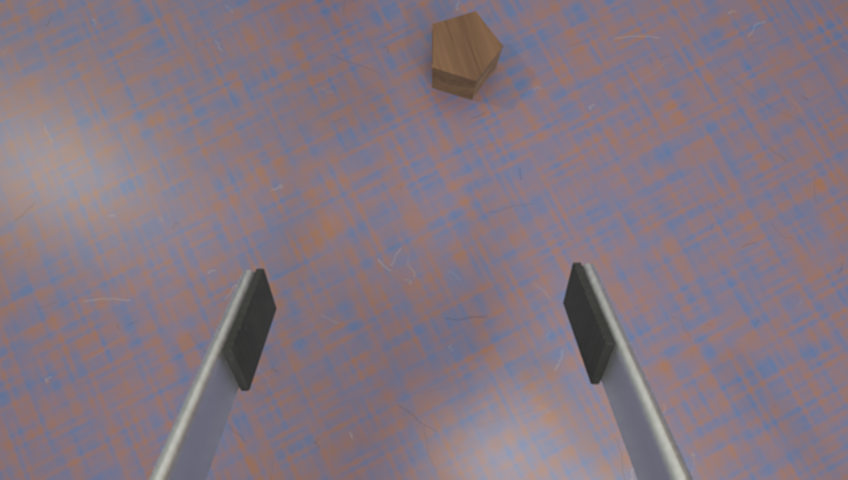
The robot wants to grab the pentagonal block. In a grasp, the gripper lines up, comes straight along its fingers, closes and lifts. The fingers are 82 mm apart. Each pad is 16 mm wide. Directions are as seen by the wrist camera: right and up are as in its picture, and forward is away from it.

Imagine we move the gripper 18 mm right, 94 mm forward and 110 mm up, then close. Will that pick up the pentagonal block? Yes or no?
Yes
